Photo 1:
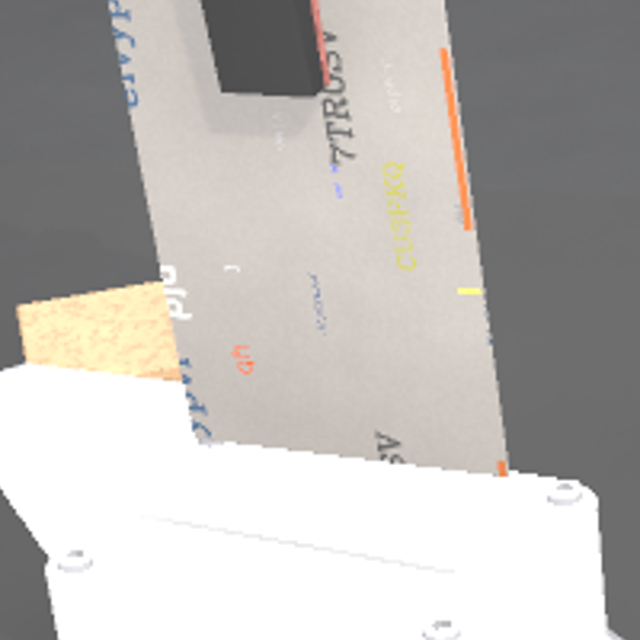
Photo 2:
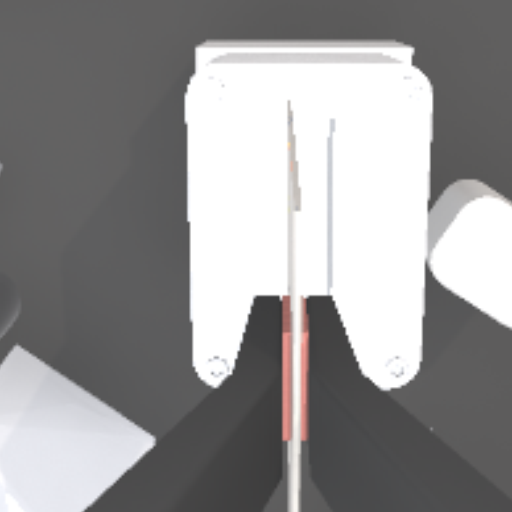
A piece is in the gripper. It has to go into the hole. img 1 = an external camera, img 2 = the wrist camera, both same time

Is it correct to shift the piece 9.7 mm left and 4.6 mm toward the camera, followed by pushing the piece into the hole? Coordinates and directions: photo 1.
Not yet. Tilt the piece's tail end 2° right, pivoting on its leading end. Then make that move, and push it straight in.
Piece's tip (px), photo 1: (347, 457)
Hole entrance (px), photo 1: (293, 543)
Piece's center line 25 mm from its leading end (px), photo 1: (322, 306)
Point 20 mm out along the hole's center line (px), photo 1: (277, 426)
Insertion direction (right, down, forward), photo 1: [0.10, 0.85, 0.51]
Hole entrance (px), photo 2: (329, 244)
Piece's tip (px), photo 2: (288, 230)
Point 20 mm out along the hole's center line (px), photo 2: (334, 269)
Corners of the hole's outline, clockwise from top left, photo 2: (328, 123), (334, 123), (330, 356), (324, 356)
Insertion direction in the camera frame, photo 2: [0.00, -0.27, 0.96]
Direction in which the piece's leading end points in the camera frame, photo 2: [0.00, -0.31, 0.95]
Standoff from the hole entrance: 11.0 mm
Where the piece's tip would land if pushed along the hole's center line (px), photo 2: (287, 218)
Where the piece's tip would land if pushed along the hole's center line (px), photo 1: (355, 520)
